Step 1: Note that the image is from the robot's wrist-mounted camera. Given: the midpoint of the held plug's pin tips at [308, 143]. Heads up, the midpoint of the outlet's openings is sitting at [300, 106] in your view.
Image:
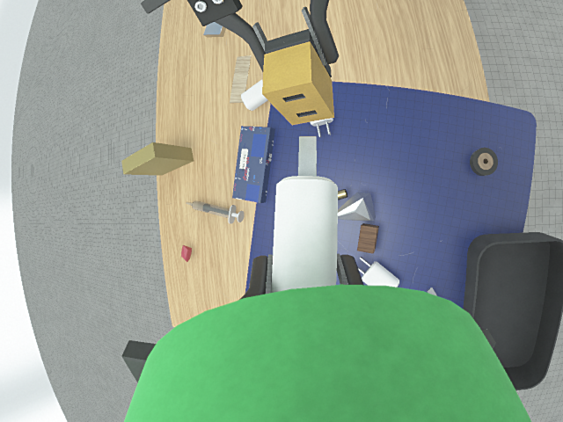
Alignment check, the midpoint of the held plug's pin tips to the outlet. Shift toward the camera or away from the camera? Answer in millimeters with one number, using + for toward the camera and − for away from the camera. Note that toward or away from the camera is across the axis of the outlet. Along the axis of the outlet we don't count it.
10.3

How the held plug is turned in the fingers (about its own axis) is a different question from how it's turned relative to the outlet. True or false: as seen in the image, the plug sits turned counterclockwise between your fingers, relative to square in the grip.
True

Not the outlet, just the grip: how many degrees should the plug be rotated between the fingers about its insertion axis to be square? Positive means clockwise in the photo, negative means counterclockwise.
7°

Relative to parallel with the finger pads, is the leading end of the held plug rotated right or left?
Right

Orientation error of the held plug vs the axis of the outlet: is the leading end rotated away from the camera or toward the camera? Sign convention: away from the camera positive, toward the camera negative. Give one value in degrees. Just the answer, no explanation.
1

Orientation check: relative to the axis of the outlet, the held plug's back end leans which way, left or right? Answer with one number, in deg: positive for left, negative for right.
2

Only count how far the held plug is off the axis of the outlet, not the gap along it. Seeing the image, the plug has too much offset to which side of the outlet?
The right

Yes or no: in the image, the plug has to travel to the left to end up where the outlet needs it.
Yes

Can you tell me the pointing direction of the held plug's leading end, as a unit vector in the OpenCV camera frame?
[0.05, -0.98, 0.21]

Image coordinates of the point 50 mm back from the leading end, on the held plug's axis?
[305, 273]

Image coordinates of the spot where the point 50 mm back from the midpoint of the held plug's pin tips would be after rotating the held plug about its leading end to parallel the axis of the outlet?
[308, 273]

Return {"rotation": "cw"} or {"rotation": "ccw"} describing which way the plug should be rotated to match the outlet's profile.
{"rotation": "ccw"}

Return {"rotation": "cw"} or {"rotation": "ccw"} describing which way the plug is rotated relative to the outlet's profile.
{"rotation": "cw"}
